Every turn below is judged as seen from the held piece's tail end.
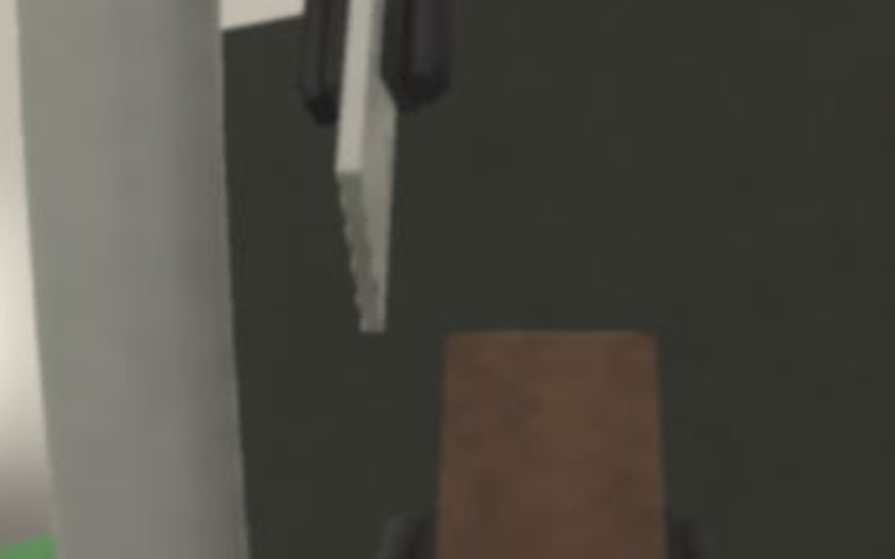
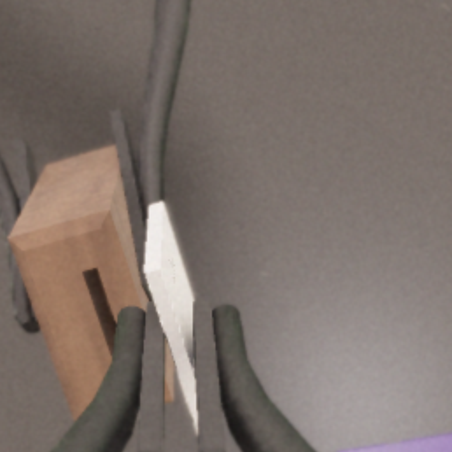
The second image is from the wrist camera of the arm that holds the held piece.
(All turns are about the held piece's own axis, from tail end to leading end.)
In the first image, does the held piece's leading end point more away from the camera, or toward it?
toward

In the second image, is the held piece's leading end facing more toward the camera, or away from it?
away

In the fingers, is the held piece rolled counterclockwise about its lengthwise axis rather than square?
yes
